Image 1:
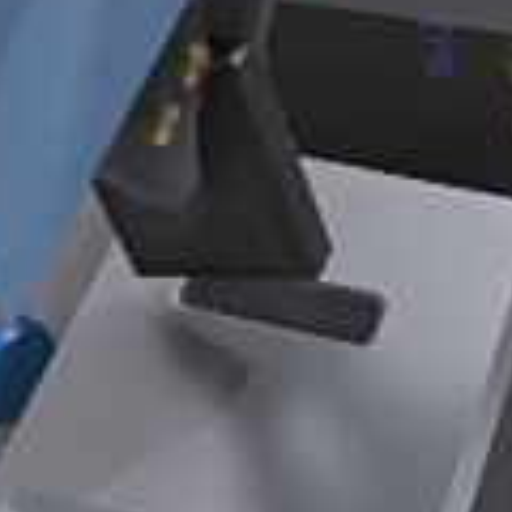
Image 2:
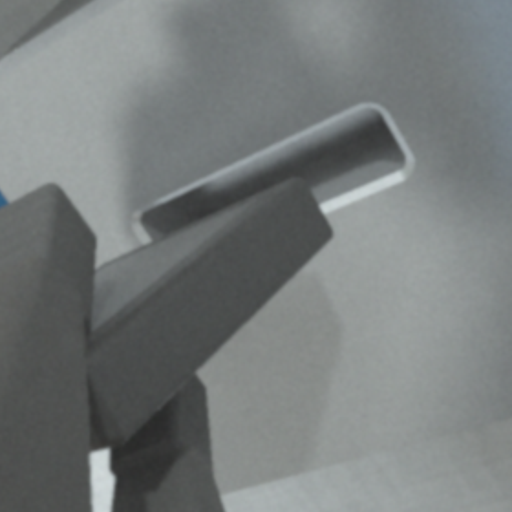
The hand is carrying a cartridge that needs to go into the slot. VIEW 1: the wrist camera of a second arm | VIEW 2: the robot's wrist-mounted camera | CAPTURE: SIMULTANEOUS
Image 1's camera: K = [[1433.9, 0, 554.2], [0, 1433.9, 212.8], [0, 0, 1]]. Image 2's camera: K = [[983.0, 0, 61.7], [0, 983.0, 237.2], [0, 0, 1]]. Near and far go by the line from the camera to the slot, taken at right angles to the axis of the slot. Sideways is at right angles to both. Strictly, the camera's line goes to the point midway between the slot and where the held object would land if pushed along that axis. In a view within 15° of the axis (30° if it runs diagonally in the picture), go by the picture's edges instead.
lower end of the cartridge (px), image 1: (236, 267)
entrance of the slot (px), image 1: (278, 300)
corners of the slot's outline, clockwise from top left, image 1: (193, 257), (384, 299), (367, 344), (172, 301)
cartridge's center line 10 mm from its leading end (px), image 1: (217, 224)
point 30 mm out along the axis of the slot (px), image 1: (247, 202)
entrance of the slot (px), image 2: (262, 195)
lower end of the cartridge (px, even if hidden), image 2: (211, 248)
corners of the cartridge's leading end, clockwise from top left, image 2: (115, 266), (303, 183), (327, 227), (136, 302)
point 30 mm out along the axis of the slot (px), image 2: (217, 322)
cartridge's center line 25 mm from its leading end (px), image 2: (101, 339)
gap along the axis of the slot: 9 mm
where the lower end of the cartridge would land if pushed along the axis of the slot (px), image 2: (225, 215)
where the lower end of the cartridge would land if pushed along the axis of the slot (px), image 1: (245, 294)

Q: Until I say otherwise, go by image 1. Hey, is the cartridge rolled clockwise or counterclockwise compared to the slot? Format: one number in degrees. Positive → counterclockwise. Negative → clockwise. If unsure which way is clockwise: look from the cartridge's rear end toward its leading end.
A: +3

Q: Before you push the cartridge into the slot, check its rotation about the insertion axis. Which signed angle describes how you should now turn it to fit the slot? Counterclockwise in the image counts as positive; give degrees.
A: -3°

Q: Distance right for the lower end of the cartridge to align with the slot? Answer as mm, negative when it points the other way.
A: +5

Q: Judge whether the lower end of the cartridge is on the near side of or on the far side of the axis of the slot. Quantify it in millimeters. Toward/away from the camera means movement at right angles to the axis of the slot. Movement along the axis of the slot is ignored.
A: far side, 3 mm

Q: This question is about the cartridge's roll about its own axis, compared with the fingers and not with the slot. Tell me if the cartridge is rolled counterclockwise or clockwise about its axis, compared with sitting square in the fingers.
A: counterclockwise

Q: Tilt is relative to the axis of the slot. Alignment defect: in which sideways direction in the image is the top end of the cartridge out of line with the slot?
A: Left

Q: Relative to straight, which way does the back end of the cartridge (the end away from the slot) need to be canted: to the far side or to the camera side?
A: Camera side

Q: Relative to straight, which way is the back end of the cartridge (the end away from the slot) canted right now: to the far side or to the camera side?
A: Far side

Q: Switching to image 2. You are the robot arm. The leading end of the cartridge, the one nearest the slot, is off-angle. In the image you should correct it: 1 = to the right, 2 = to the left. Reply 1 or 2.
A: 2

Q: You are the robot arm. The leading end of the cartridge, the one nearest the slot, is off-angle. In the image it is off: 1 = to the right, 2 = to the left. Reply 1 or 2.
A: 1

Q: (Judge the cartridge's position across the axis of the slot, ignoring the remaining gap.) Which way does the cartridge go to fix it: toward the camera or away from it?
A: Toward the camera, 5 mm.

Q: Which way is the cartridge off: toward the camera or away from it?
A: Away from the camera, 5 mm.
